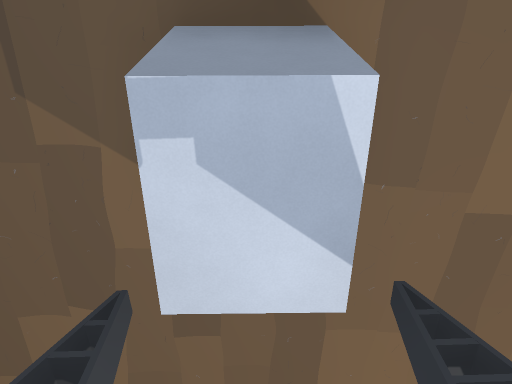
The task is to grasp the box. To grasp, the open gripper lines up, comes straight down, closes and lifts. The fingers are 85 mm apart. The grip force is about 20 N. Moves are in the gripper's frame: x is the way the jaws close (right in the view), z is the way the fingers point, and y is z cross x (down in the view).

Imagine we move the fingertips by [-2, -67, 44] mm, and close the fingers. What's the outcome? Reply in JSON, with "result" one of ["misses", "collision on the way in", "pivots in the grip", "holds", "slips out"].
{"result": "holds"}

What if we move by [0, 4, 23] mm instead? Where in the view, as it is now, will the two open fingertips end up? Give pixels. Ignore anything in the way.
[147, 265] and [372, 258]

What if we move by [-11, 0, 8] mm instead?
[102, 286] and [352, 277]

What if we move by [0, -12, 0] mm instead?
[122, 272] and [397, 263]

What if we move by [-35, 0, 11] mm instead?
[36, 282] and [281, 273]

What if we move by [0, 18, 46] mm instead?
[163, 256] and [355, 250]

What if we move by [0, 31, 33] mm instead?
[161, 298] and [360, 291]
